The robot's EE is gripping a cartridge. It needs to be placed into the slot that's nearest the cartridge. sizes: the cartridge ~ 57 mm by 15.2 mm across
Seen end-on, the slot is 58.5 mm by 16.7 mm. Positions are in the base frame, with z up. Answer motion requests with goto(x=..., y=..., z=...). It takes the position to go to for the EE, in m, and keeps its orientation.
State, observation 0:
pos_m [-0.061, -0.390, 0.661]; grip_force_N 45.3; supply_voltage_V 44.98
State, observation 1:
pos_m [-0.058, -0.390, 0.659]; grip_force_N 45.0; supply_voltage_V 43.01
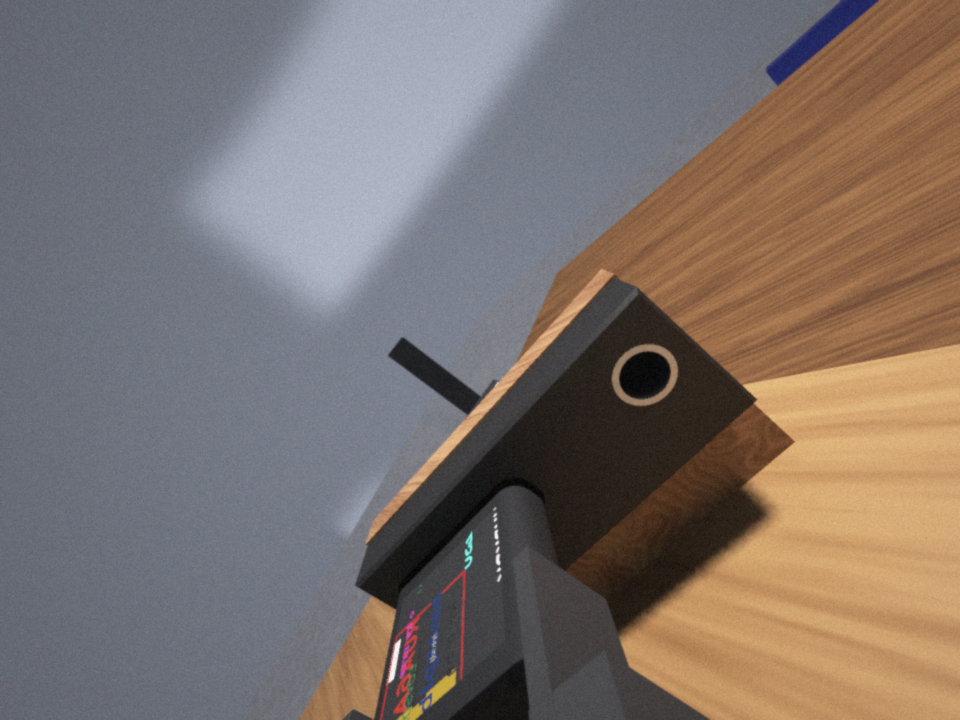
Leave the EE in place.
goto(x=-0.058, y=-0.390, z=0.659)
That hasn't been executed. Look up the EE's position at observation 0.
[-0.061, -0.390, 0.661]
